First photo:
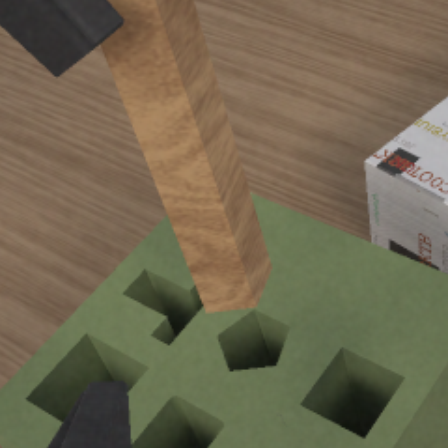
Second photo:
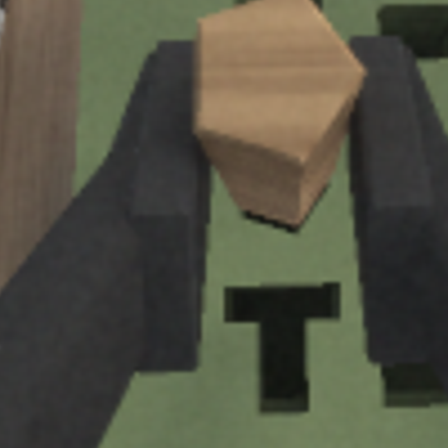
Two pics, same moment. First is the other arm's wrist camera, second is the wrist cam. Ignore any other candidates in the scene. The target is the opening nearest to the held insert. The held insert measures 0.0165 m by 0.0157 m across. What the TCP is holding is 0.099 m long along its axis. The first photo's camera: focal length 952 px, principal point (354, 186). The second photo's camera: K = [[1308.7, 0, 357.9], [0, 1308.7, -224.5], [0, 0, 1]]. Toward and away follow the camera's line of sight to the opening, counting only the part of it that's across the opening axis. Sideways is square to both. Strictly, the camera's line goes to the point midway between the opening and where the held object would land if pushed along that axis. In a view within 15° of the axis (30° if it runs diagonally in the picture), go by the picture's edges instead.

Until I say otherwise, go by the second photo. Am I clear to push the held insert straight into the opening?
Yes. It's lined up and straight, so push it straight in.
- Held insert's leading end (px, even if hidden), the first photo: (233, 284)
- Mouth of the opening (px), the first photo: (253, 341)
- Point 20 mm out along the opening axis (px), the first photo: (233, 286)
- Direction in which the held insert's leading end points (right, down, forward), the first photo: [0.12, 0.69, 0.72]
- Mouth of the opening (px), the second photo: (280, 185)
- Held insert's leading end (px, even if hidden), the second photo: (280, 173)
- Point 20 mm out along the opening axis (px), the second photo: (280, 174)
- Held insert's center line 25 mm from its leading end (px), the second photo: (279, 157)
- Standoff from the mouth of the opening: 20.9 mm
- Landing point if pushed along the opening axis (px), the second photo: (280, 184)
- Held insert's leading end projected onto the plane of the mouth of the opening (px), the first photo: (253, 341)
